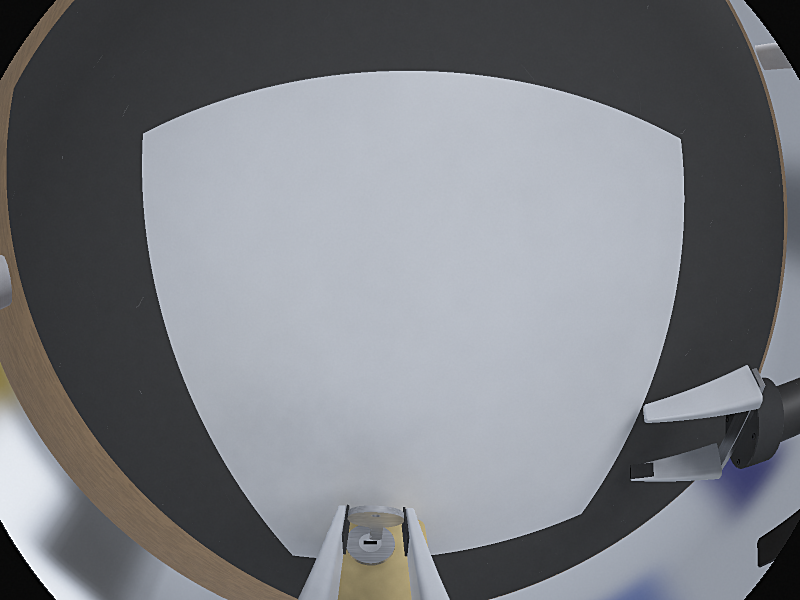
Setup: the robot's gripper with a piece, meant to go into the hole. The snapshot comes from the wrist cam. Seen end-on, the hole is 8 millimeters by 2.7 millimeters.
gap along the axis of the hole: 0.004 m
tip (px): (375, 538)
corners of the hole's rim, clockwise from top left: (363, 540), (377, 540), (377, 544), (363, 544)
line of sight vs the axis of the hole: 23.7°
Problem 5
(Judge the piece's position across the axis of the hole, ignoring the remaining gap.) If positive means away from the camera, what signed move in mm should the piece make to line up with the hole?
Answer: -1 mm
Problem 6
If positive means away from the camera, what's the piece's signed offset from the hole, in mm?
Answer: +1 mm
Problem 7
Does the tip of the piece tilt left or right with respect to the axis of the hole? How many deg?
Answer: 0.0°
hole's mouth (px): (370, 542)
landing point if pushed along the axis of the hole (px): (375, 540)
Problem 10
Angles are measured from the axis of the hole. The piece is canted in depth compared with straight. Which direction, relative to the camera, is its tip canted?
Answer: Away from the camera
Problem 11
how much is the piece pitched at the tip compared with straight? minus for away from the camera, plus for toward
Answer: -10.7°
